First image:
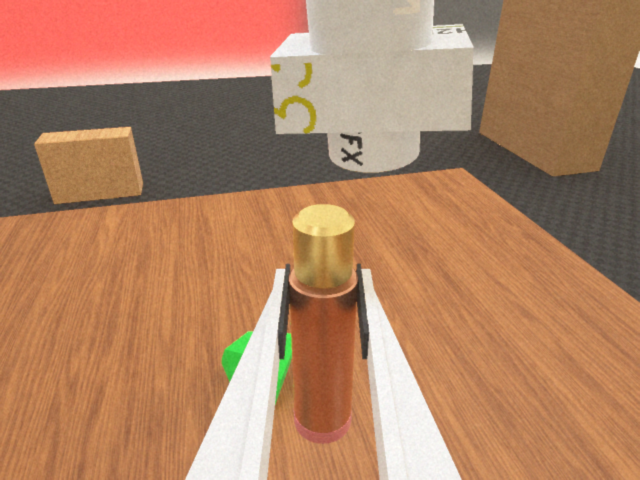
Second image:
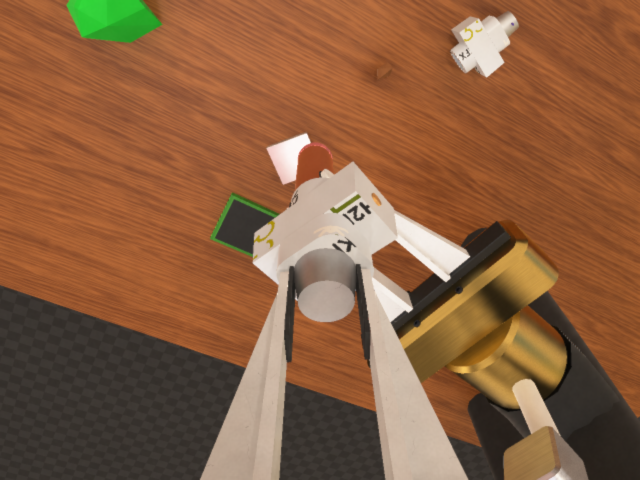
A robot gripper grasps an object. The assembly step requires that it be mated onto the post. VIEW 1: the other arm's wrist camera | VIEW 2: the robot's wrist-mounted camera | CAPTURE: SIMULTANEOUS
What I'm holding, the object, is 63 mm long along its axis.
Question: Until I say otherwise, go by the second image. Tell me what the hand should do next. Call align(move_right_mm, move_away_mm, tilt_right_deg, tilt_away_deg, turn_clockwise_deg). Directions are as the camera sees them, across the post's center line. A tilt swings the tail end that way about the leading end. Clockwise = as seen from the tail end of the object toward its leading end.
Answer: align(-3.7, 18.3, 0, -7, 0)
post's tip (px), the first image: (323, 215)
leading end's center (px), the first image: (373, 152)
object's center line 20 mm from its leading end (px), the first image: (372, 90)
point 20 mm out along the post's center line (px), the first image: (324, 156)
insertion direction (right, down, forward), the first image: [0.00, 0.87, 0.49]
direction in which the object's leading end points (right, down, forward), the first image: [0.08, 0.82, 0.56]
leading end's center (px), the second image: (322, 204)
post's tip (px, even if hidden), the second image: (314, 222)
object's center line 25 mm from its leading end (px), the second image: (323, 237)
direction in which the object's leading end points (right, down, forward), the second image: [-0.02, -0.57, 0.82]
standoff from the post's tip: 17.9 mm
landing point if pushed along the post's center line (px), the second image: (321, 189)
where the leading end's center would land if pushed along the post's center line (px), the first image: (370, 202)
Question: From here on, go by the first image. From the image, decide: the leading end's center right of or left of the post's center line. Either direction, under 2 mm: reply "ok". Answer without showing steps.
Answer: right
